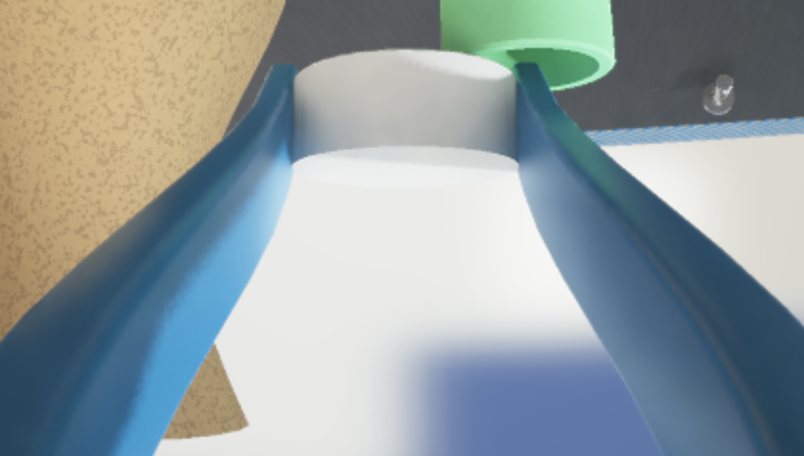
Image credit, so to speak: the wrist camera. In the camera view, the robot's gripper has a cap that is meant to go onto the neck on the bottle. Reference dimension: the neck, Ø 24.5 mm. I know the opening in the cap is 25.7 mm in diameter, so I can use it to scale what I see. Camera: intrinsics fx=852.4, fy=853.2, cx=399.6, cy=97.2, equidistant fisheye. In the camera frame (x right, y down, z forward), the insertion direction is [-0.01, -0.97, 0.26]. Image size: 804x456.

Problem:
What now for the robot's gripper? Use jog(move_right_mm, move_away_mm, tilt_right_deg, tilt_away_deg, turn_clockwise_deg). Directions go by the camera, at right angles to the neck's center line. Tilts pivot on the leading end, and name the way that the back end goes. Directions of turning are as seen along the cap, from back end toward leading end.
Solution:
jog(17.3, 2.1, 0, 0, 0)
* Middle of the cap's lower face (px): x=404, y=82
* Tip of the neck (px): x=528, y=70
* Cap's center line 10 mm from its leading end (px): x=405, y=154
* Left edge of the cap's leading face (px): x=296, y=86
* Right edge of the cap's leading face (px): x=515, y=79
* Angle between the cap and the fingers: 54.8°
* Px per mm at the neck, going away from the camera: 2.1
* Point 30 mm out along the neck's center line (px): x=536, y=285
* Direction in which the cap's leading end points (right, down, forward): [-0.01, -0.97, 0.26]
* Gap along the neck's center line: 0.0019 m
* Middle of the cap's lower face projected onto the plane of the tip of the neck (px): x=404, y=69
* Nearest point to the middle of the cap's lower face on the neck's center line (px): x=529, y=83
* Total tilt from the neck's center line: 0.0°
